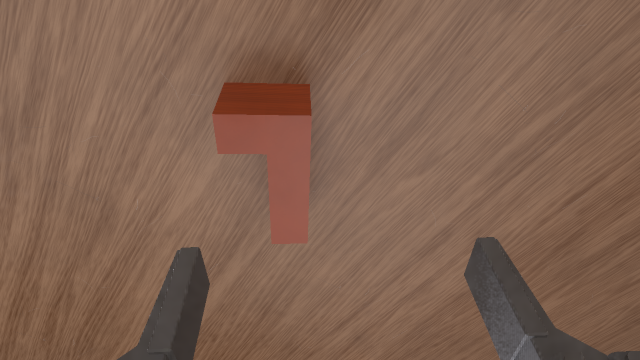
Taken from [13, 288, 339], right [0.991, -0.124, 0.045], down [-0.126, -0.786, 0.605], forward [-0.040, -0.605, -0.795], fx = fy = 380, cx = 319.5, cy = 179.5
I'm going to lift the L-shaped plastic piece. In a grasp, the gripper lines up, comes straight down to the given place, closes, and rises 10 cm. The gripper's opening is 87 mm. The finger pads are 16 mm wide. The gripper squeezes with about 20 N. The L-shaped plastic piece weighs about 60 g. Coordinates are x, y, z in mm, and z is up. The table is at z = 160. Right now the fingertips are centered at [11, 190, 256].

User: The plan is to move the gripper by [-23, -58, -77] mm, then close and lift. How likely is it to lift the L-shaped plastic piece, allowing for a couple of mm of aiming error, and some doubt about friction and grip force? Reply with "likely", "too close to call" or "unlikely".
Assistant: likely
